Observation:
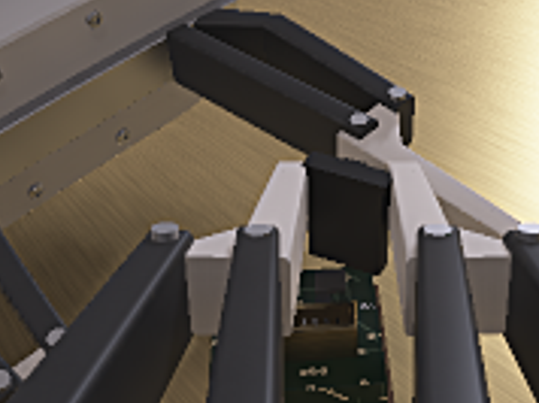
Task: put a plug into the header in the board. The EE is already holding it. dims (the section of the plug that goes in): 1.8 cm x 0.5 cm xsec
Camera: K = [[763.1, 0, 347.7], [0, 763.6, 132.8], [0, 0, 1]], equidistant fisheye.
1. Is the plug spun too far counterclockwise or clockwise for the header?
Clockwise

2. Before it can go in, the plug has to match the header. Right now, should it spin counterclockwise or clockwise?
counterclockwise

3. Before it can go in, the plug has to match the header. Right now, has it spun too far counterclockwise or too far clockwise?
clockwise

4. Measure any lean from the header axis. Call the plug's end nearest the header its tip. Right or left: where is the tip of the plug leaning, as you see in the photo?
left

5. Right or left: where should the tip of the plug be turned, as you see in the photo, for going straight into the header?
right

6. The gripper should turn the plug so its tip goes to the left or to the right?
So the tip goes to the right.

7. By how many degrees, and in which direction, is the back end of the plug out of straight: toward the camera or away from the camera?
4°, away from the camera

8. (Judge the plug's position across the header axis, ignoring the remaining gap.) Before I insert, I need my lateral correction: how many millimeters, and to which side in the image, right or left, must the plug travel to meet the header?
9.8 mm, left

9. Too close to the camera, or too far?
Too far.

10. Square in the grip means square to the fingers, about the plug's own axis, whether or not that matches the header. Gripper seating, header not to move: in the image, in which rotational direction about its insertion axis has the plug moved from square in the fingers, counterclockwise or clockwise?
Clockwise

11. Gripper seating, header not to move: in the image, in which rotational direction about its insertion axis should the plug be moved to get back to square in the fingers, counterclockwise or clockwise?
Counterclockwise

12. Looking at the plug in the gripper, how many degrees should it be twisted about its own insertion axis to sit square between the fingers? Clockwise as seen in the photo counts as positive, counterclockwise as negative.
-26°
